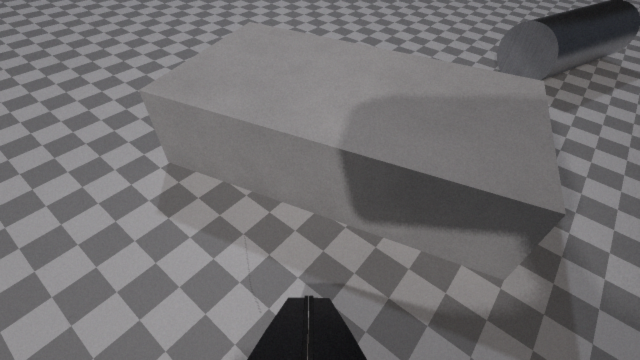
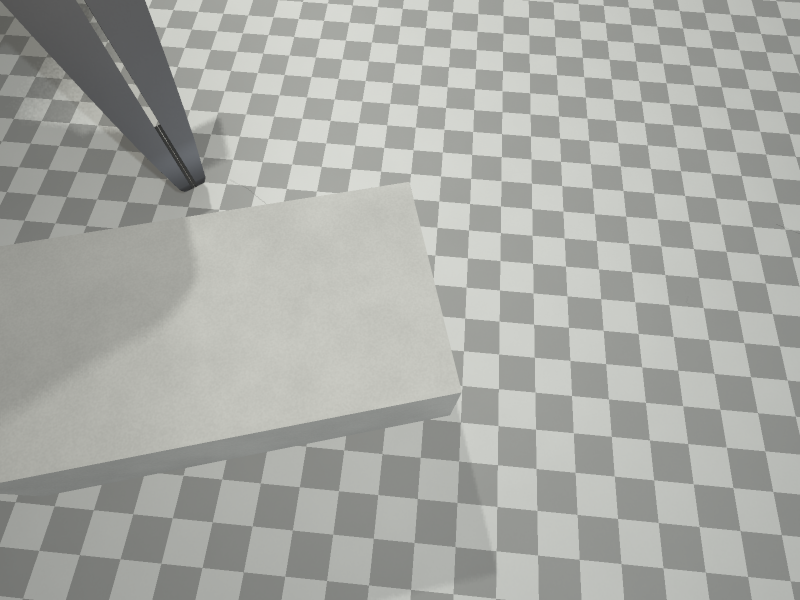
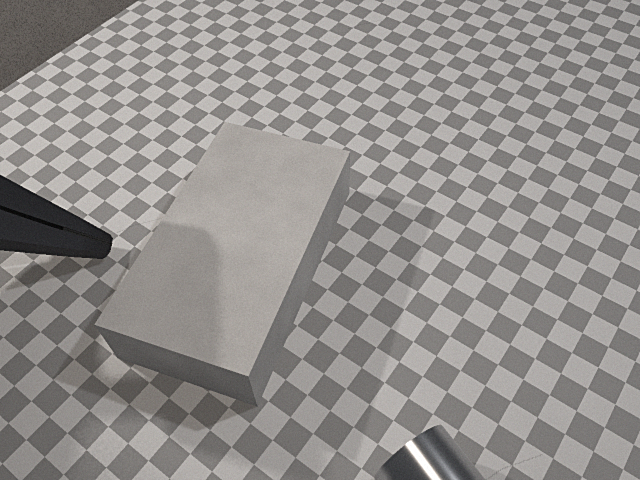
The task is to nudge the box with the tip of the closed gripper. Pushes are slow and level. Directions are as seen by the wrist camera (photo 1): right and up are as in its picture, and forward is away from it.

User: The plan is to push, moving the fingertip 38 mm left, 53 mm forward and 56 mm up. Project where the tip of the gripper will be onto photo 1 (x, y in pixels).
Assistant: (234, 149)

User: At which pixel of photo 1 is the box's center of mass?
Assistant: (349, 122)

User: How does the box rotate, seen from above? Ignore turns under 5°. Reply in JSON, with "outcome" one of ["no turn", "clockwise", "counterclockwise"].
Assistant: {"outcome": "clockwise"}

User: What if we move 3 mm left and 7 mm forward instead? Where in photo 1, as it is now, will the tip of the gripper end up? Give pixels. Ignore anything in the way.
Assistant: (301, 299)

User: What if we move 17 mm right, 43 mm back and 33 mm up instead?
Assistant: (393, 223)

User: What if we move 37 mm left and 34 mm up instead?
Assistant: (193, 201)

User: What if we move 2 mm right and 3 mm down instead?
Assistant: (314, 315)
